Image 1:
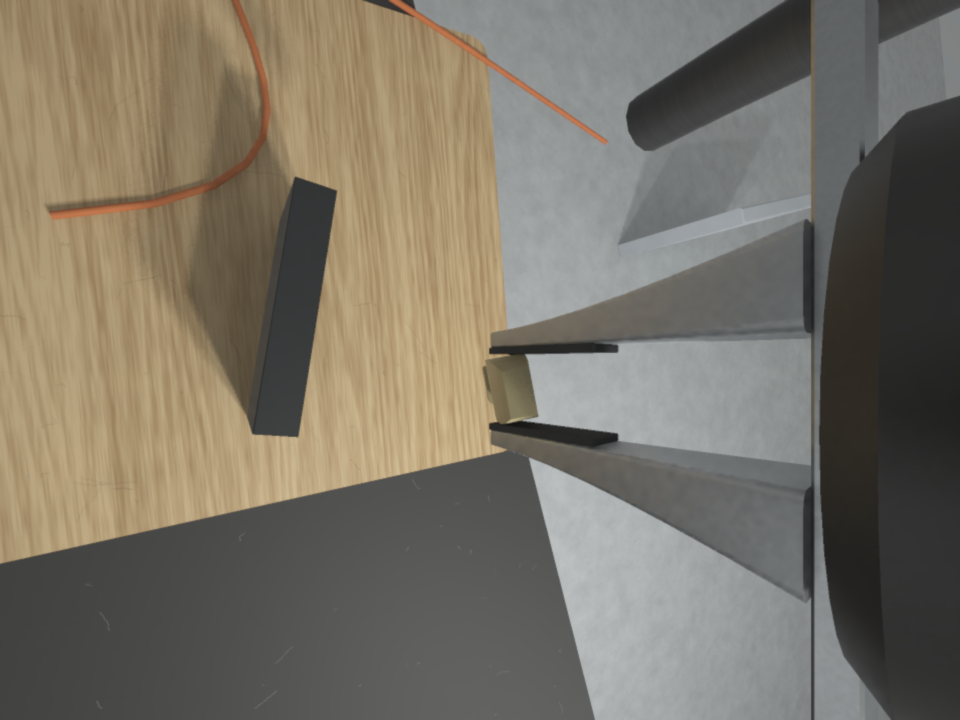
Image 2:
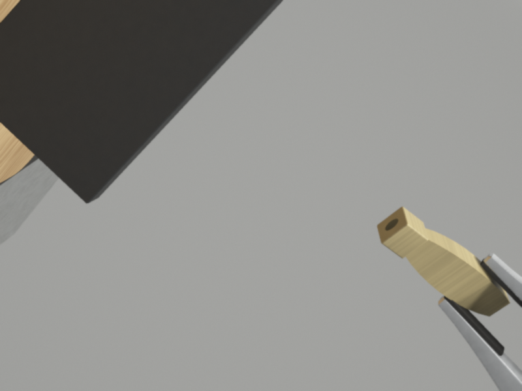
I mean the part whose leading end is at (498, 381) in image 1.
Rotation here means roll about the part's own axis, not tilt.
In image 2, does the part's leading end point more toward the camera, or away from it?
Toward
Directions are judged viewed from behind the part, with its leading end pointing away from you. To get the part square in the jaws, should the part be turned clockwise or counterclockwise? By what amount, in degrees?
11 degrees clockwise
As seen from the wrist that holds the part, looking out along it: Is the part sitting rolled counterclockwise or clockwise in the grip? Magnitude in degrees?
11 degrees counterclockwise
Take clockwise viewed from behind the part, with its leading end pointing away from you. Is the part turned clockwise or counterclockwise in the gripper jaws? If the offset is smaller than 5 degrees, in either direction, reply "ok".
Counterclockwise
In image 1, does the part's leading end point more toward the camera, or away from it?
Away
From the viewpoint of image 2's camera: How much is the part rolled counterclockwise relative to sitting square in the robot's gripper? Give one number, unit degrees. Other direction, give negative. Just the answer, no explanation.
-11
